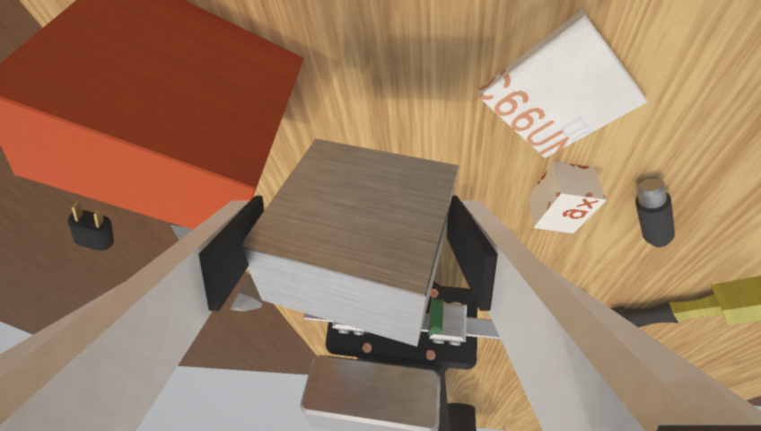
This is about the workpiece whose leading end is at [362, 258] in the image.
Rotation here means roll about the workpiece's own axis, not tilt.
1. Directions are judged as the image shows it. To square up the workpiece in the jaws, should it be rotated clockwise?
no
